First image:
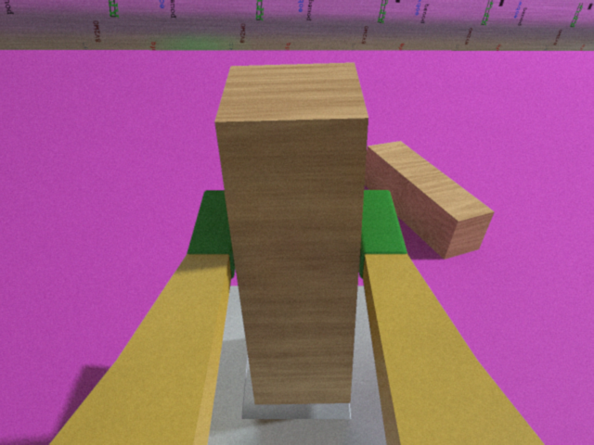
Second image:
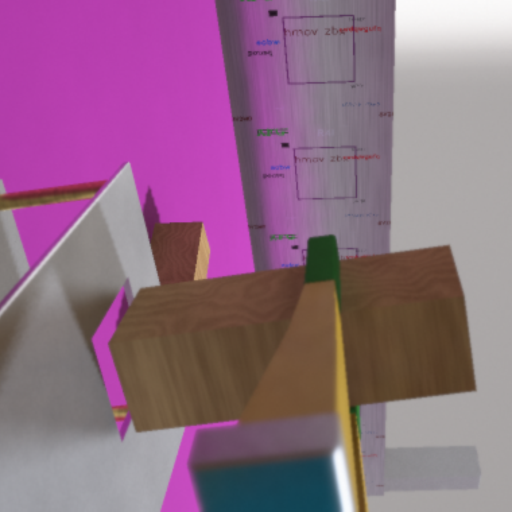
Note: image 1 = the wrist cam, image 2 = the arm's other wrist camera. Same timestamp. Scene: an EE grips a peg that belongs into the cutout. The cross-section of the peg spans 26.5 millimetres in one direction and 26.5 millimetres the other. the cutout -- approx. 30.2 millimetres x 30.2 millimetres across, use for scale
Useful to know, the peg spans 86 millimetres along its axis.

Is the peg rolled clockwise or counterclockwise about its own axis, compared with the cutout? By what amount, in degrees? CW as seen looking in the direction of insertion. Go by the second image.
0°

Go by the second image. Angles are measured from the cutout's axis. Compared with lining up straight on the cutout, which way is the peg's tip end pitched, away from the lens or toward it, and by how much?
Away from the lens, 2°

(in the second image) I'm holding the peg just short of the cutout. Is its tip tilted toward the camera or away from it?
Away from the camera.

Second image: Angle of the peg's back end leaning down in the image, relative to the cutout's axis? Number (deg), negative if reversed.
0

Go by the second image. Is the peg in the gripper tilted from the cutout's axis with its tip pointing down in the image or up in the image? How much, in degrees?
0°

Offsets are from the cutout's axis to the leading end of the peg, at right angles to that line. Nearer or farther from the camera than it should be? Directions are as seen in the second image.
farther

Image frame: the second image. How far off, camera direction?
2 mm too far from the camera.
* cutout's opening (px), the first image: (296, 373)
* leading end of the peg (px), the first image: (302, 364)
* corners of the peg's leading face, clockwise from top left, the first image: (260, 330), (343, 328), (350, 403), (254, 404)
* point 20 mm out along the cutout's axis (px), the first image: (296, 327)
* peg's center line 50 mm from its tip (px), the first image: (297, 233)
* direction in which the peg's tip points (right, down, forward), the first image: [0.03, 0.79, 0.61]
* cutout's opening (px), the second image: (125, 355)
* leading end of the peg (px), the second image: (138, 357)
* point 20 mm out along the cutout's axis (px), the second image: (200, 346)
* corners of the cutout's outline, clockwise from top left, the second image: (128, 276), (152, 368), (122, 442), (91, 339)
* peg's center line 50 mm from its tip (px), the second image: (323, 332)
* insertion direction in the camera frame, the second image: [-0.99, 0.13, 0.05]
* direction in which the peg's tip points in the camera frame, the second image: [-0.99, 0.15, 0.08]
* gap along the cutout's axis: 3 mm
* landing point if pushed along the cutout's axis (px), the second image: (128, 358)
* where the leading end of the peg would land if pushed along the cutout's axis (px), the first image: (302, 369)

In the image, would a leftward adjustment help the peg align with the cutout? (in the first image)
Yes

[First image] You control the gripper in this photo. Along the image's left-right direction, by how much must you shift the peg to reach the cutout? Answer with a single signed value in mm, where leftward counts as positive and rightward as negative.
+2 mm
